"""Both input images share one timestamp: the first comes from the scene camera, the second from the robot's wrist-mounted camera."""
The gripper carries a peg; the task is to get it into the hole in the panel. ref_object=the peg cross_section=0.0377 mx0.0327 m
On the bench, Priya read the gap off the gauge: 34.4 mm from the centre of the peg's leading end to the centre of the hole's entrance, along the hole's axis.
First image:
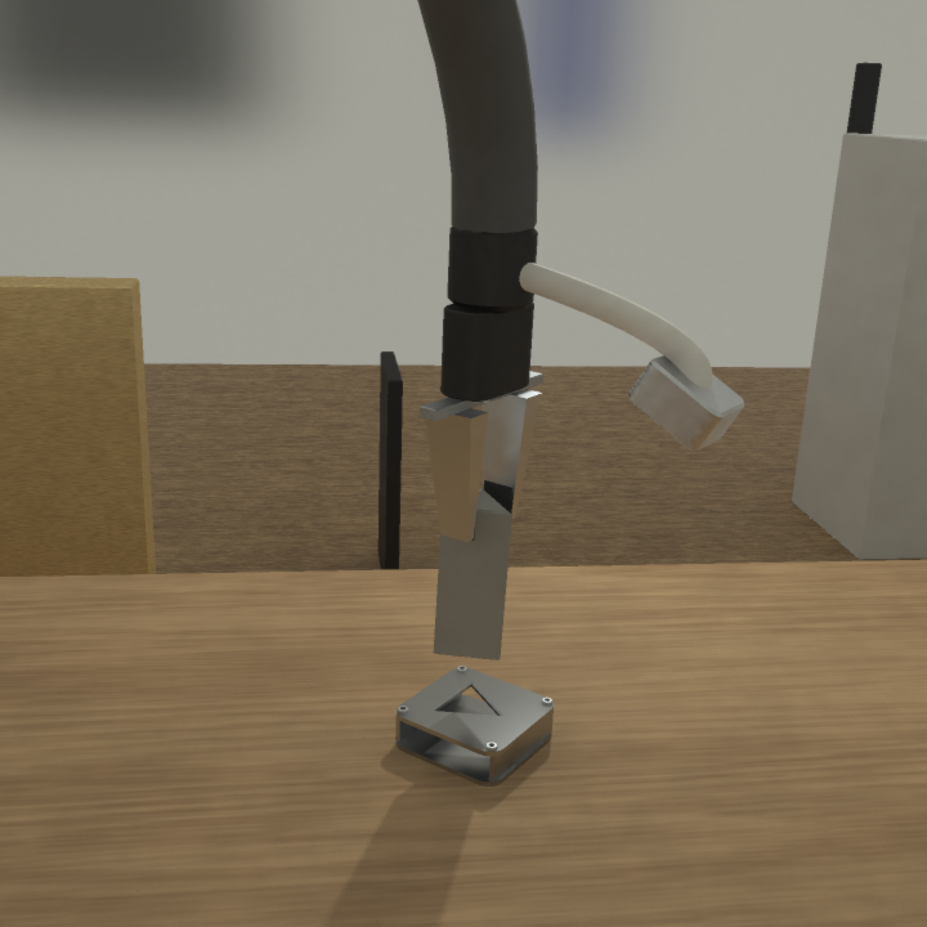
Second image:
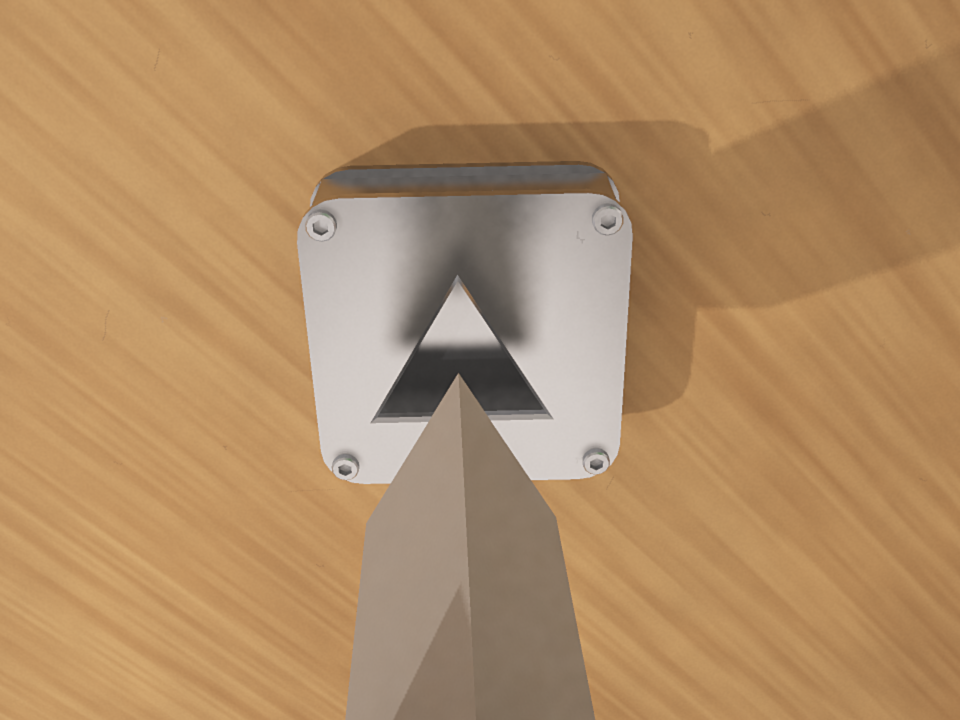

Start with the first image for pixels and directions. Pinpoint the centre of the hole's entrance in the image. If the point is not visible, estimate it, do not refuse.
[468, 702]

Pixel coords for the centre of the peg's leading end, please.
[468, 648]

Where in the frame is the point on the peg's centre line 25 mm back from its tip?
[471, 609]

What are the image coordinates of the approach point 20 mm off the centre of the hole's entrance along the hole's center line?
[469, 671]

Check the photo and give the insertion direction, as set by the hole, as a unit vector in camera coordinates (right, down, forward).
[-0.04, 0.95, 0.32]

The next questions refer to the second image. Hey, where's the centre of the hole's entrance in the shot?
[460, 375]

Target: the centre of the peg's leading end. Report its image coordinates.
[460, 470]

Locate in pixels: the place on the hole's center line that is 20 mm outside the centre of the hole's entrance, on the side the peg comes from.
[460, 422]

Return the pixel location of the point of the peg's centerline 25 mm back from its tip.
[463, 548]

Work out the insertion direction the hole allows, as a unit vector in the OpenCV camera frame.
[-0.01, -0.48, 0.88]

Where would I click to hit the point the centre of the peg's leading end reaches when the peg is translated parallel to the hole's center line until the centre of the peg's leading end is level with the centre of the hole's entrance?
[460, 381]

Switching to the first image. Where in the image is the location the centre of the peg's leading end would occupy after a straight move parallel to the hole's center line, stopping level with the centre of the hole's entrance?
[466, 701]

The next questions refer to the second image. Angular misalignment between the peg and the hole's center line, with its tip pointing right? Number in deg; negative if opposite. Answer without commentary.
-1.6

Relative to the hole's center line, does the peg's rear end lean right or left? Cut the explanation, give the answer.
right

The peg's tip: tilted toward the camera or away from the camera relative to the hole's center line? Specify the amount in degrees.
2.9° away

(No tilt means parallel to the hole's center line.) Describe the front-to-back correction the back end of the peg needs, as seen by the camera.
Leaning away from the camera

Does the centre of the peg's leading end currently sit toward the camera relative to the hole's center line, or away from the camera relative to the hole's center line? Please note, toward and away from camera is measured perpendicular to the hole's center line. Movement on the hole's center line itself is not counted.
away
